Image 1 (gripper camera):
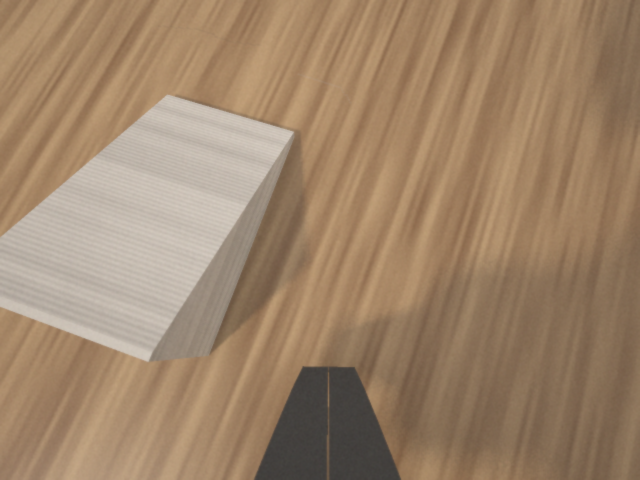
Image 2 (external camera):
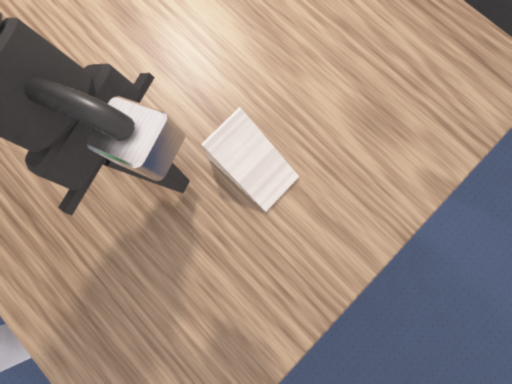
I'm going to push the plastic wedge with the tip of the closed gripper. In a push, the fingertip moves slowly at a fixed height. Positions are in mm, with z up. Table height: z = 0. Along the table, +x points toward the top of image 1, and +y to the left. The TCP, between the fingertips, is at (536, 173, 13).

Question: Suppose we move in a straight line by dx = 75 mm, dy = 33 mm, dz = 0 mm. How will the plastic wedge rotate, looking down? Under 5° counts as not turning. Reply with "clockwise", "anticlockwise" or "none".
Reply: anticlockwise

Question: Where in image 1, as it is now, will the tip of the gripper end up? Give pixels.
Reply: (224, 130)

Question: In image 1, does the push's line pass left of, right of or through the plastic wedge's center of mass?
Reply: Right of it
